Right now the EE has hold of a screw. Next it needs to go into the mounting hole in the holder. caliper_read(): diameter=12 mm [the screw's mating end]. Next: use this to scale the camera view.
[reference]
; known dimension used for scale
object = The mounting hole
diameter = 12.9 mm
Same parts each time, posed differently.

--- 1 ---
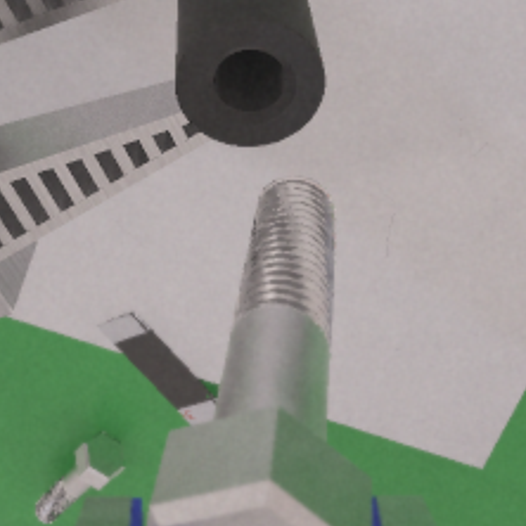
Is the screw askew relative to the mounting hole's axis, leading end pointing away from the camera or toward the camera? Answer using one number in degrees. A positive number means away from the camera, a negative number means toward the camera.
12

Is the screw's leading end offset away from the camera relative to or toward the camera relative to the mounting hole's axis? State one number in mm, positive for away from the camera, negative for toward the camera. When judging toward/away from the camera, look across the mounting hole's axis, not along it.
3.3

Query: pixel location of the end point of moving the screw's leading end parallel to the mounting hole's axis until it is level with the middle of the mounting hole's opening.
(280, 98)

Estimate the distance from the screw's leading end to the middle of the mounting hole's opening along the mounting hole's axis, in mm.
29.9 mm

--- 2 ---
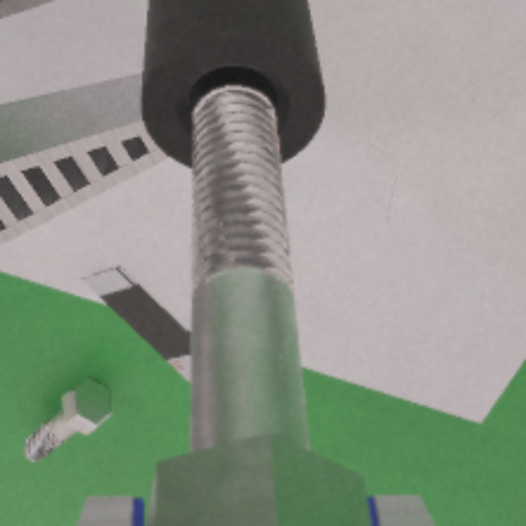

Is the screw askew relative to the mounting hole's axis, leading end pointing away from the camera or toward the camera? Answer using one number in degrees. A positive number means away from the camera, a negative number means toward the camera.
0

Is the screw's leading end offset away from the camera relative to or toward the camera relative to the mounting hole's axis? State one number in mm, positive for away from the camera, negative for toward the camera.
0.1

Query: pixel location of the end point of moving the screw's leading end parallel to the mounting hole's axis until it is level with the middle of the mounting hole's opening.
(234, 109)

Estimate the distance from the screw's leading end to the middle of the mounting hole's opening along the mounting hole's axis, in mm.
1.4 mm

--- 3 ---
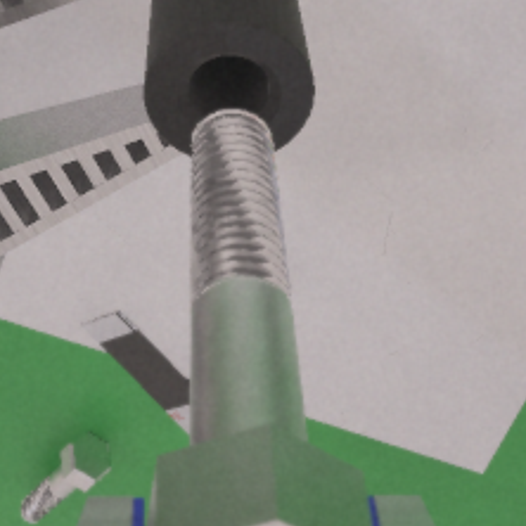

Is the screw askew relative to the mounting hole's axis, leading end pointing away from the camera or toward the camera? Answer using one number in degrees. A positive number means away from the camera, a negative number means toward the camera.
0

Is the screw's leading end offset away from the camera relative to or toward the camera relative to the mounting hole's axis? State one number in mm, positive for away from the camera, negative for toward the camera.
0.0

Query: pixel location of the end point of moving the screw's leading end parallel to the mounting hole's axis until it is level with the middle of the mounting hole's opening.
(229, 96)

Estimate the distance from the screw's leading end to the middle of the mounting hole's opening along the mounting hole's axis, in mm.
11.1 mm

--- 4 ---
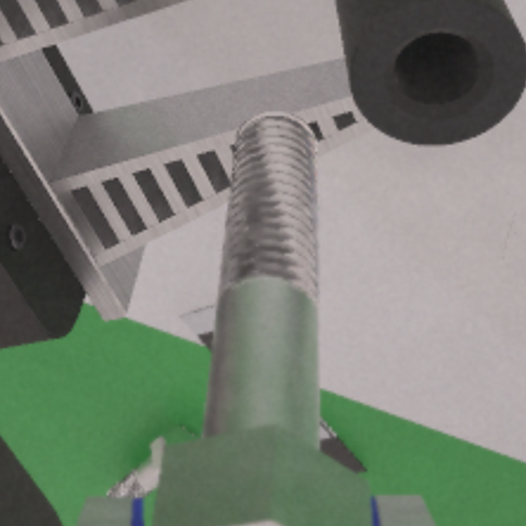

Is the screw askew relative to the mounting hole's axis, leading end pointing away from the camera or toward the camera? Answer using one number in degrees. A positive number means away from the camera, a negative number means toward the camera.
1

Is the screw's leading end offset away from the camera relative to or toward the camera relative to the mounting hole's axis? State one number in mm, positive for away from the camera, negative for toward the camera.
0.8

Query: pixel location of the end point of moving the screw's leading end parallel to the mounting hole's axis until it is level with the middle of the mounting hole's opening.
(274, 105)

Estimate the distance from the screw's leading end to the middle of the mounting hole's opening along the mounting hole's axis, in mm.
9.3 mm

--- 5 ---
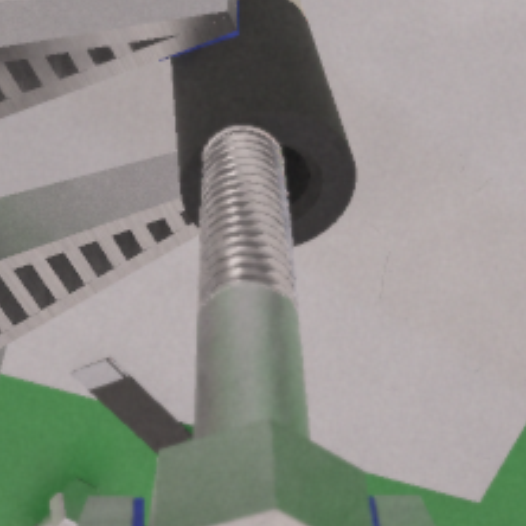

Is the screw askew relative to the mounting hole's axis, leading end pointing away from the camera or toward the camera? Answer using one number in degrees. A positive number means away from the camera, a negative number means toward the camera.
4

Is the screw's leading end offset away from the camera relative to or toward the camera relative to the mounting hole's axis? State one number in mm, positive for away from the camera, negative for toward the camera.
-6.6

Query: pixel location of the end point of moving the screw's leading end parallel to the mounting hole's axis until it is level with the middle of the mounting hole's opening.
(242, 154)

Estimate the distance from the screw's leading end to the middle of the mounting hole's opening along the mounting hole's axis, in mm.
0.7 mm
